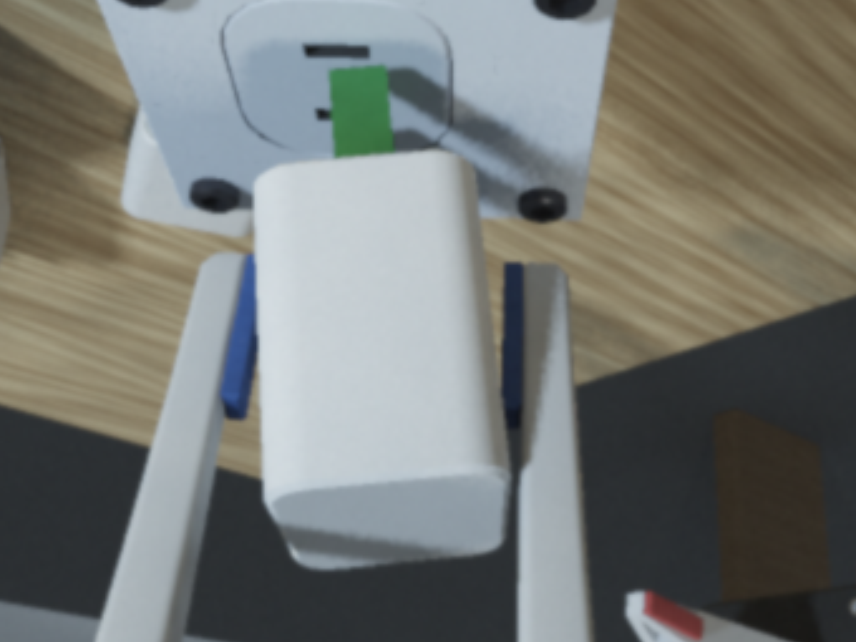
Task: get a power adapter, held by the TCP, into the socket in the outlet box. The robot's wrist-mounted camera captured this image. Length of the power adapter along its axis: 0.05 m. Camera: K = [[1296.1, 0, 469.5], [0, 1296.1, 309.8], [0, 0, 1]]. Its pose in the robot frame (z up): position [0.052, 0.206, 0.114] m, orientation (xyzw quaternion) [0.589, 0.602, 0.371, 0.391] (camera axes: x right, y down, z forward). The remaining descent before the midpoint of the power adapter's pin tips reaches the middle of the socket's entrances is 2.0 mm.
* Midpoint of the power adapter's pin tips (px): (362, 101)
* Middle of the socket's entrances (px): (341, 84)
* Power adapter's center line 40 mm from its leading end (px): (387, 432)
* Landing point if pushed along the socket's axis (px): (363, 86)
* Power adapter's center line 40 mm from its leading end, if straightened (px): (334, 433)
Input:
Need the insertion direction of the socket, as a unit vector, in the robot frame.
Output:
[0.00, 0.00, -1.00]
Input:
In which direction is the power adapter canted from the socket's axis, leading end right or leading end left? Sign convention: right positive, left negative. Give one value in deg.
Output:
-7.6
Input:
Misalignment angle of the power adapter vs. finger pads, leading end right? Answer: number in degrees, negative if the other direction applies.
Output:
-7.7
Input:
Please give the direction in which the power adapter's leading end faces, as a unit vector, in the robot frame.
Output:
[0.00, -0.13, -0.99]
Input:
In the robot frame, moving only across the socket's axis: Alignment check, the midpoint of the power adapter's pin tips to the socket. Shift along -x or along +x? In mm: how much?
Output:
-x, 0.3 mm
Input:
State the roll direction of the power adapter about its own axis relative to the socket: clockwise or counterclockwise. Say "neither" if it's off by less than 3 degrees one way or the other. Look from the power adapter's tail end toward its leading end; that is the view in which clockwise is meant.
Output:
neither
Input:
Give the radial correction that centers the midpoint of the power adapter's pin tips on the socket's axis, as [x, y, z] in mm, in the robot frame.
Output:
[-0.3, -2.5, 0.0]
